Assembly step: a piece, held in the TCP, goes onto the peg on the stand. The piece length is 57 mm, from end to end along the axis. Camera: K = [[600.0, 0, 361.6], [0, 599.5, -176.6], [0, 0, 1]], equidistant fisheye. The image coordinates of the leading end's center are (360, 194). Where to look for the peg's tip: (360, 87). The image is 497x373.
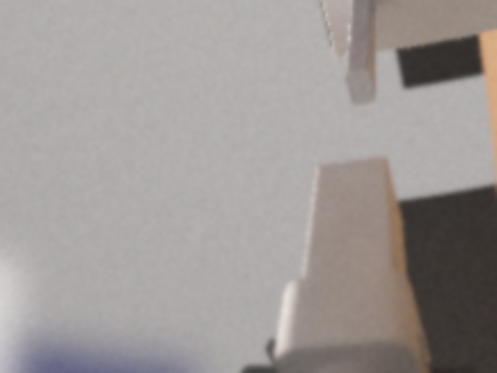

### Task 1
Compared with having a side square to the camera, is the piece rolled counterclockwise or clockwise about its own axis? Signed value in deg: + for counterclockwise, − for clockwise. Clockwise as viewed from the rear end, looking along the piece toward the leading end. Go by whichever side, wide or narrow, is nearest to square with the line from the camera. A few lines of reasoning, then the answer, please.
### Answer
Across its leading end, its midline runs from (326, 198) to (394, 188)
Square to the camera, that would run from (325, 193) to (394, 194)
So it's rolled about 12° counterclockwise
Answer: 12
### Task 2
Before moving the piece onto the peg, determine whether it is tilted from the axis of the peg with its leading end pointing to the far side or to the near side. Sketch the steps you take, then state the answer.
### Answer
If it were straight, the piece would be seen about 43° from end-on
It's seen about 37° from end-on
Its rear end leans 43 - 37 = 6° to the near side, so its leading end points to the far side
Answer: Far side
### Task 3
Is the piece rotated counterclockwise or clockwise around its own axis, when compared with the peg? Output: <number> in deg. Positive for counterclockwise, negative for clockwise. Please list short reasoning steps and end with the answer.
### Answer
Across its leading end, its midline runs from (326, 198) to (394, 188)
Matched to the peg, that would run from (325, 198) to (394, 189)
So it's rolled about 1° counterclockwise
Answer: 1
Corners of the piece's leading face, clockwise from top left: (315, 164), (386, 154), (401, 220), (335, 230)
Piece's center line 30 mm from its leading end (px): (357, 366)
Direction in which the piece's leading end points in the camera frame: [0.00, -0.03, 1.00]
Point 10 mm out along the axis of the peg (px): (359, 121)
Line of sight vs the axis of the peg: 32°
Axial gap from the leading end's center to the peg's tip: 25.7 mm
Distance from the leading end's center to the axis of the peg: 1.6 mm
